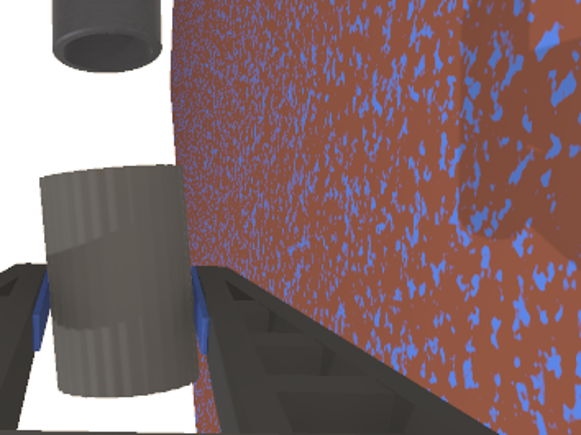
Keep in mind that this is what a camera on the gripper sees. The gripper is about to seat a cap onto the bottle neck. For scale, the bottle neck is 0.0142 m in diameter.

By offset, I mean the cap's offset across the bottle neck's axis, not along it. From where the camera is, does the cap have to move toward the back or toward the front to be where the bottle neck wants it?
front

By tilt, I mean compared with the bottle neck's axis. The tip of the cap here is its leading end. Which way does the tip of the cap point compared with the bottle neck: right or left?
Left

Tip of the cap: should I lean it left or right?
Right.

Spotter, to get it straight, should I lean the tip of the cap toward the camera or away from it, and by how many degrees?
Away from the camera, 10°

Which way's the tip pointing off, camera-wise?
Toward the camera.

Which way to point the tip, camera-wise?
Away from the camera.
